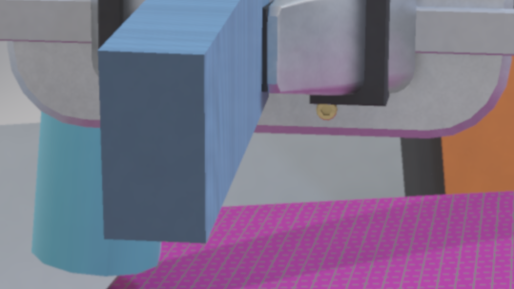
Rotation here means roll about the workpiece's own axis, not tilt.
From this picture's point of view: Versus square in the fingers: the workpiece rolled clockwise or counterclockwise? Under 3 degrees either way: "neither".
neither

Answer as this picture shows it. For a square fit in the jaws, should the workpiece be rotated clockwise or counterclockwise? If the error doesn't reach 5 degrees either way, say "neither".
neither

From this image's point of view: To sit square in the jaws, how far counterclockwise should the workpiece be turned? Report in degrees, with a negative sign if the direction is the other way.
1
